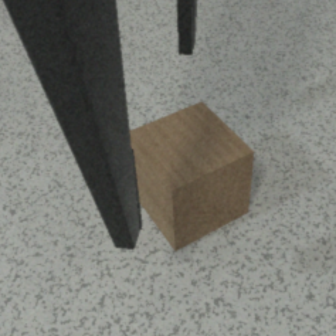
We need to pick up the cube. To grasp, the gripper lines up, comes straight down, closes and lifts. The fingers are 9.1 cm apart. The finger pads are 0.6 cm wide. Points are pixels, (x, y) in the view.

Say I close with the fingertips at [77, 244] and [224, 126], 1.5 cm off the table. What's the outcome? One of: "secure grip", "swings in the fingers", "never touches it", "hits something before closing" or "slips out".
secure grip
